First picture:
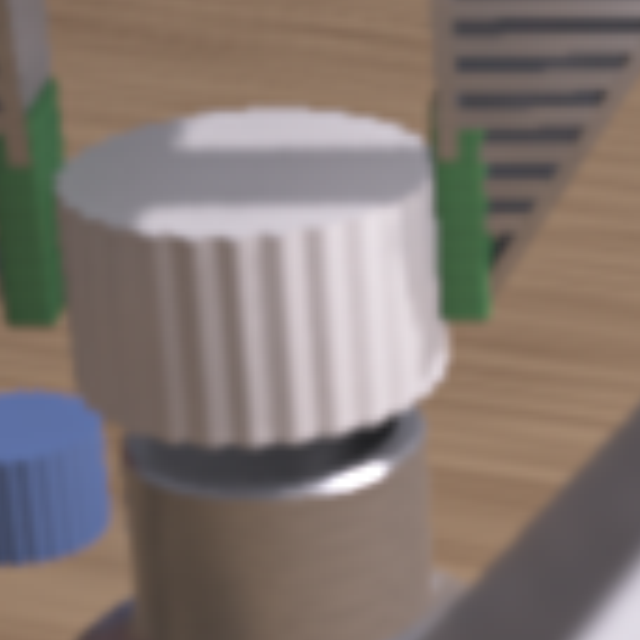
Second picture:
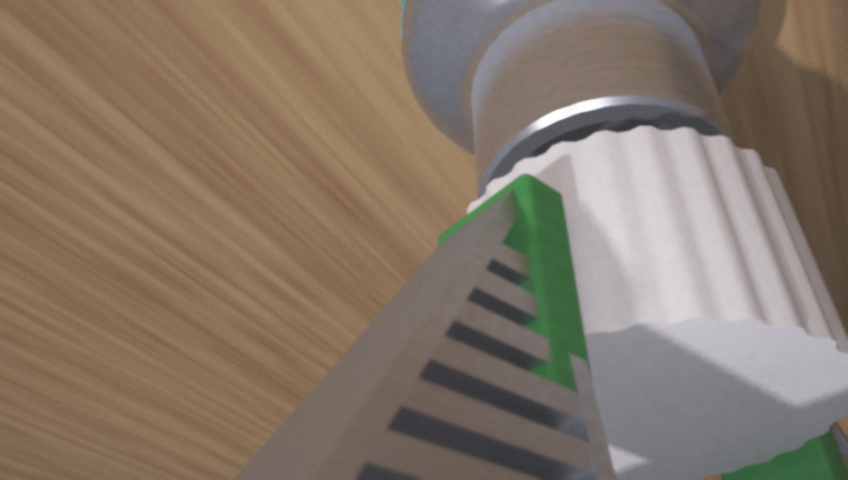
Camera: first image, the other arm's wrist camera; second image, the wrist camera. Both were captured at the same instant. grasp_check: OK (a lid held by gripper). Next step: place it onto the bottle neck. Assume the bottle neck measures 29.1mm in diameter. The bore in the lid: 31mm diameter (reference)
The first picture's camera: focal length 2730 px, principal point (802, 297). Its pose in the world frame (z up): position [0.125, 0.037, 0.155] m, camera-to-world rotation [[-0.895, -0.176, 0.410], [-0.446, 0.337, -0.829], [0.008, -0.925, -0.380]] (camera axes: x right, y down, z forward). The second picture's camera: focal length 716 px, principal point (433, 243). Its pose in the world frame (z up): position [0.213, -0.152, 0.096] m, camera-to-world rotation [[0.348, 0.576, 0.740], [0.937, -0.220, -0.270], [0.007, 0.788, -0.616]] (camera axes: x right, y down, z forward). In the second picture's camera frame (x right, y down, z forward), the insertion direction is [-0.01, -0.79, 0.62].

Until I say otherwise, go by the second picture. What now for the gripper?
Move the lid 0.9 mm towards the camera. Then push it straight on.
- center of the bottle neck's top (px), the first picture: (273, 426)
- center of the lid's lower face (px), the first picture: (263, 367)
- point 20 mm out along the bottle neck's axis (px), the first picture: (259, 233)
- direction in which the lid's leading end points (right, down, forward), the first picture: [-0.01, 0.92, 0.38]
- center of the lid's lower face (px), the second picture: (615, 246)
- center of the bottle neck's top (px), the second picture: (607, 199)
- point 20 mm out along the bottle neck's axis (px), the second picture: (640, 356)
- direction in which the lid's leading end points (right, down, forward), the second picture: [-0.01, -0.79, 0.62]
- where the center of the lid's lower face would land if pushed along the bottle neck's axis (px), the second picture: (606, 204)
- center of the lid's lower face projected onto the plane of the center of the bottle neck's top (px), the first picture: (267, 424)
